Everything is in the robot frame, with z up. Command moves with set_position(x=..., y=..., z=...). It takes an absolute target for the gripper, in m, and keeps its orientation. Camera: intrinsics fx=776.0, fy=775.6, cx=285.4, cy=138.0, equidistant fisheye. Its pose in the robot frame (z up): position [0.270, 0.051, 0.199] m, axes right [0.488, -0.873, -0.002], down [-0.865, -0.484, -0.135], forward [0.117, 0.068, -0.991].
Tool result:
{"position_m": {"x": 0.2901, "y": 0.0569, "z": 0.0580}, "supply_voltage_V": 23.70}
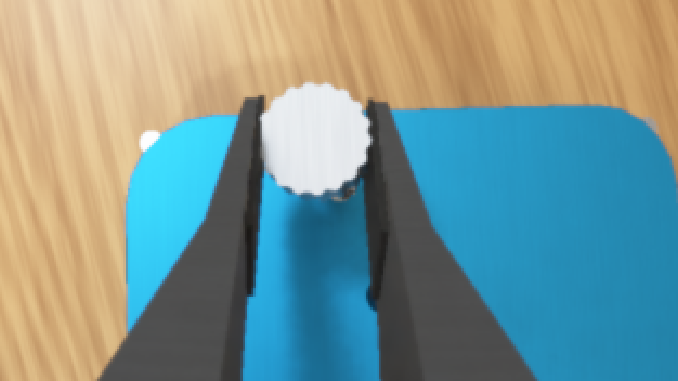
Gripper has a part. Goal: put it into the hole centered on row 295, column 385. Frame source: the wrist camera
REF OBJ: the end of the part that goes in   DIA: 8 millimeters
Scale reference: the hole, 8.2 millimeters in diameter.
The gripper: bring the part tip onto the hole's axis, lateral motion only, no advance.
set_position(x=0.2739, y=0.0368, z=0.0600)

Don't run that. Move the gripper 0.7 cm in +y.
set_position(x=0.2901, y=0.0639, z=0.0580)
